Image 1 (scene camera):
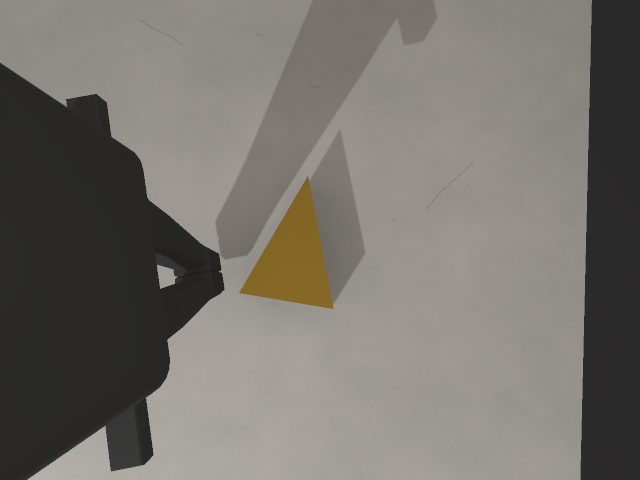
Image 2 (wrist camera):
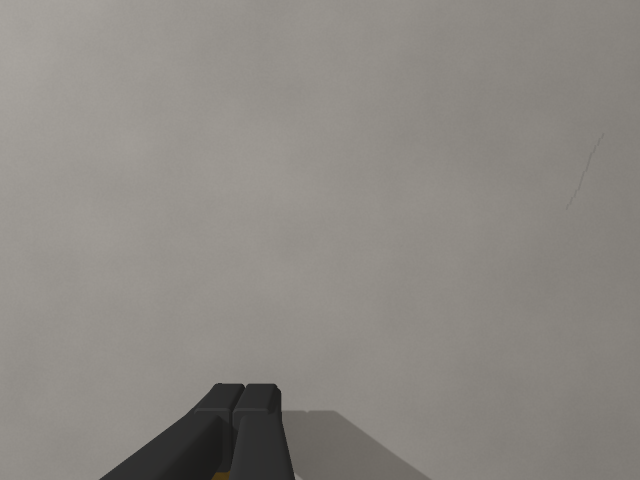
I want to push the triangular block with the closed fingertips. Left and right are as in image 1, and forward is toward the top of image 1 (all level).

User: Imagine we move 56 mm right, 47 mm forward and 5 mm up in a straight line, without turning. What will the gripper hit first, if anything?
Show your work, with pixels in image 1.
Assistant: Path of the gripper's tip: [205, 274] to [317, 180]
Height above the table: 13 mm to 18 mm
After 24 mm, a finger hits the triangular block at [258, 260].
Answer: The triangular block
